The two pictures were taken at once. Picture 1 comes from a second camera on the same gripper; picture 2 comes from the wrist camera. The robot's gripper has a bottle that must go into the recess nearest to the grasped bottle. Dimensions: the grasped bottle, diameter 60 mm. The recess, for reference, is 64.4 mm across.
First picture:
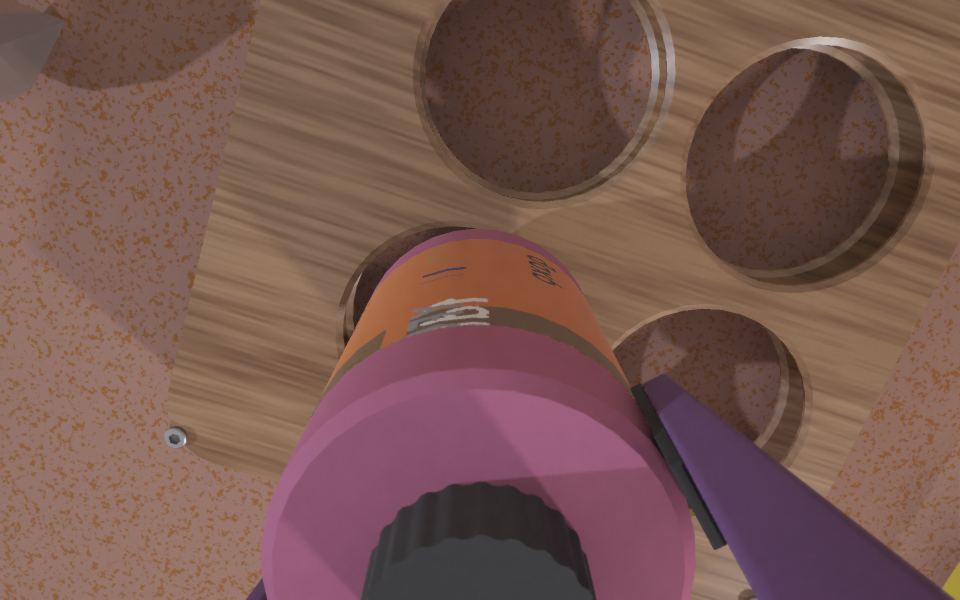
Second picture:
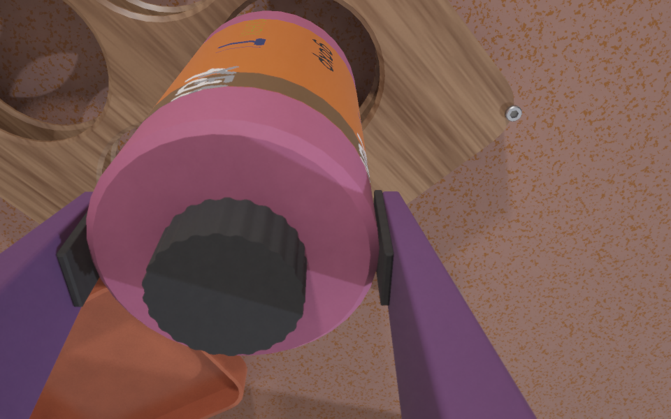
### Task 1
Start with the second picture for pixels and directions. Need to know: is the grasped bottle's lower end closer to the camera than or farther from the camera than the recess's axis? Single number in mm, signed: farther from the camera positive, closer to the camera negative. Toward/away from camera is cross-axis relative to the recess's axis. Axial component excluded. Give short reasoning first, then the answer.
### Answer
The second picture: leading end at (273, 95), recess at (298, 79)
The first picture: leading end at (478, 339), recess at (454, 338)
Let g be the gap along the axis, d the offset away from the second picture's camera, and s the offset to the right in the second picture
s ≈ -7.7 mm
In the second picture it looks 7.1 mm out along the axis: 0.31 g + 0.95 d + 0.06 s = 7.1
In the first picture it looks -0.2 mm out along the axis: 0.33 g - 0.88 d + 0.34 s = -0.2
Solving: g = 15.3 mm, d = 3.0 mm
=> 3.0
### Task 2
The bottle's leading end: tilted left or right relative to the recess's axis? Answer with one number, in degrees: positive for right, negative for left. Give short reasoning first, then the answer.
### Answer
Leading end at (273, 95)
50 mm back along its center line: (259, 155)
If it were straight, that would be at (259, 155)
The difference has a component of 0.4 px right
At about 3.55 px/mm, that's 0.4 / 3.55 = 0.1 mm
Its rear end leans asin(0.1 / 50) = 0° that way
=> 0
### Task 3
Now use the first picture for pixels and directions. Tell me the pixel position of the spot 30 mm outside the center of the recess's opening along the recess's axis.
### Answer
(451, 378)
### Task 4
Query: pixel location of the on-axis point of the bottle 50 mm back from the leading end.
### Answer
(478, 422)
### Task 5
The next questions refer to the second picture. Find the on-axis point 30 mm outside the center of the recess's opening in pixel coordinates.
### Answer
(294, 107)
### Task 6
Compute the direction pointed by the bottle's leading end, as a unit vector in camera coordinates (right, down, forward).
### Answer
[-0.02, -0.53, 0.85]
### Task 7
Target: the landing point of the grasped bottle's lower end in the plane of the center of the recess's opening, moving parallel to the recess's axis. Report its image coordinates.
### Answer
(277, 82)
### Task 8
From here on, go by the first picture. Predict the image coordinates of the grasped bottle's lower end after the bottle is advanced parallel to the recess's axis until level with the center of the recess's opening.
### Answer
(477, 322)
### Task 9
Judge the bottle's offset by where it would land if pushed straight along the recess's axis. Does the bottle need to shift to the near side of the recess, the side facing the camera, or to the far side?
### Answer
far
